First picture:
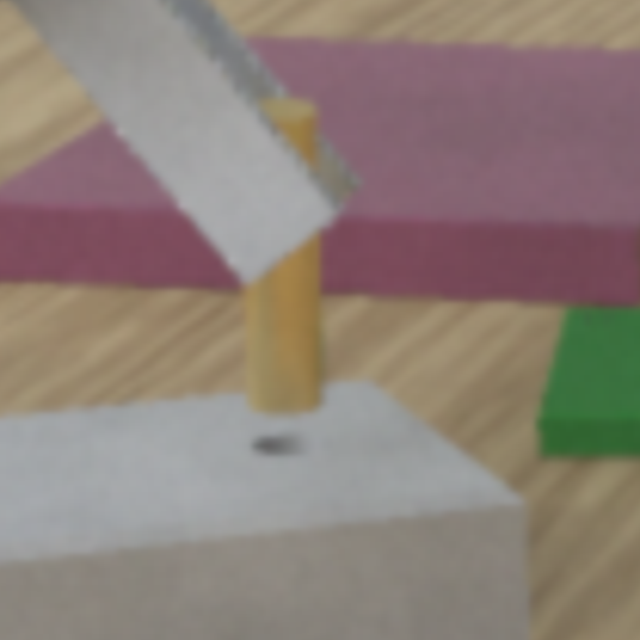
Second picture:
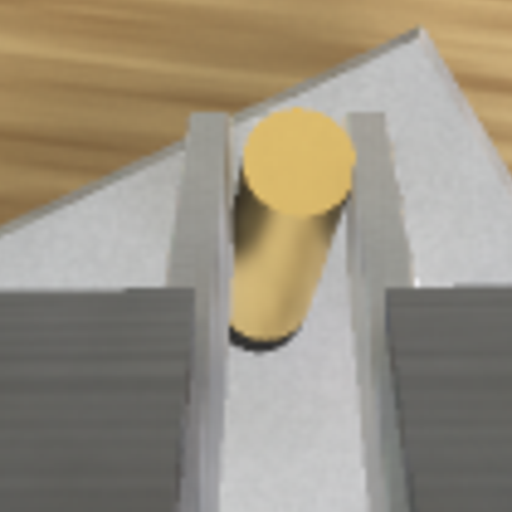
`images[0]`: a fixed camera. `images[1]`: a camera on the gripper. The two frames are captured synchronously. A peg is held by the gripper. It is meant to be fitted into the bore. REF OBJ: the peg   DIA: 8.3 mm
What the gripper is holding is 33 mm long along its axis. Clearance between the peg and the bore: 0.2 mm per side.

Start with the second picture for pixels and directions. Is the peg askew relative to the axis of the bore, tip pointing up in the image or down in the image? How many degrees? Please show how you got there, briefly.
Tip at [264, 293]
30 mm back along its center line: [295, 177]
If it were straight, that would be at [258, 185]
The difference has a component of 8.1 px up in the image
At about 12.92 px/mm, that's 8.1 / 12.92 = 0.6 mm
Its top leans asin(0.6 / 30) = 1° that way, so its tip points down in the image
=> down, 1°
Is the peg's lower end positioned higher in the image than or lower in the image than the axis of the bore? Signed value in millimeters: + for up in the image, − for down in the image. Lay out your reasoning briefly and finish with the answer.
Tip at [264, 293], bore at [258, 305]
Gap along the axis ≈ 5.0 mm
Pushed straight in, it lands at [265, 308]
Its miss has a component of 3.1 px down in the image
Scale that way ≈ 10.9 px/mm
Offset = 3.1 / 10.9 = 0.3 mm
=> -0.3
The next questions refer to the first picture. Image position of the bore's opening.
[290, 444]
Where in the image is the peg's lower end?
[285, 402]
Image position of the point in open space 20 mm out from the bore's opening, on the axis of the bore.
[284, 267]
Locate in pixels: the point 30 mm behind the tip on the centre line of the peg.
[278, 140]
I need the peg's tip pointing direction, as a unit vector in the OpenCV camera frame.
[-0.03, 0.94, 0.33]
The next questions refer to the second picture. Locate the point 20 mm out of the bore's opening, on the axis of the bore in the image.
[254, 240]
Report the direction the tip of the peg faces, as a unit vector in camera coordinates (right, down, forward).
[-0.05, 0.46, 0.89]
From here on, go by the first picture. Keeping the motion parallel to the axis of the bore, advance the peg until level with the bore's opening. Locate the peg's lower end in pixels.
[286, 446]
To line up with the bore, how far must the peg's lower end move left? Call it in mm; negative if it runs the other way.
-0.4
